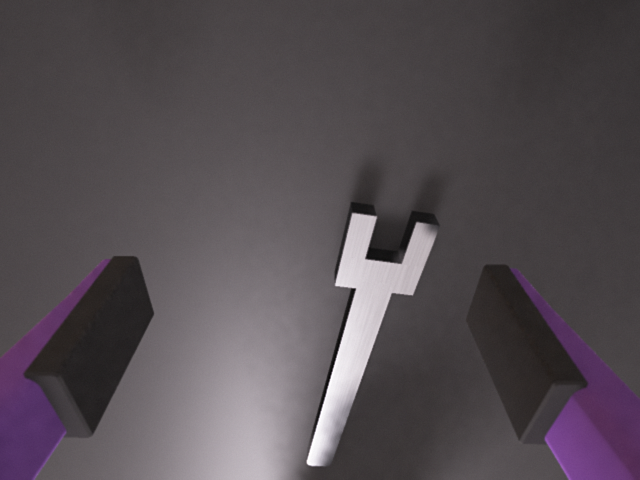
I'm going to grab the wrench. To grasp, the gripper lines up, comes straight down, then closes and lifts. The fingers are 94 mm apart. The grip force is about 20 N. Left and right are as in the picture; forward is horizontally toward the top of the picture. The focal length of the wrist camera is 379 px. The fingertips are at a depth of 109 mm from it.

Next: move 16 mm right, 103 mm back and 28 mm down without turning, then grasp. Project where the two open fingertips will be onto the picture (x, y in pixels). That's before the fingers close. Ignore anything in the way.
(252, 407) and (440, 410)

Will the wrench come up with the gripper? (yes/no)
yes

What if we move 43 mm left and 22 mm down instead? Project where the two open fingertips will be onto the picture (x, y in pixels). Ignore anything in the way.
(43, 243) and (324, 250)

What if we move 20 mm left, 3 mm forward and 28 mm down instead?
(119, 227) and (391, 233)

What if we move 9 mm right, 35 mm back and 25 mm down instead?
(216, 312) and (454, 317)
